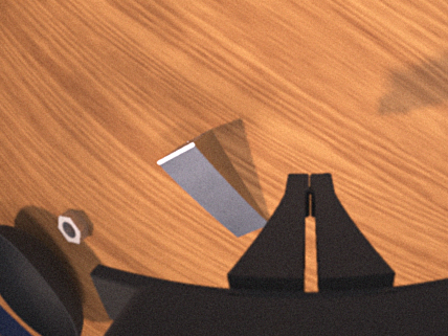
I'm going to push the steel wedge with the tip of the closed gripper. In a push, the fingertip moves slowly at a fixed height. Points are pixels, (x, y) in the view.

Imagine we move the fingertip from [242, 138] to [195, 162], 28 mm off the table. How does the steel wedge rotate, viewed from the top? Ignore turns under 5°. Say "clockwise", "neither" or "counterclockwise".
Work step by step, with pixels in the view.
In the view, it goes mostly left.
The center of mass is at [210, 178]. Projected to the push's height, it's at [205, 185].
The push's line passes above the center of mass.
Pushing left, above the center of mass, turns it counterclockwise.
Answer: counterclockwise
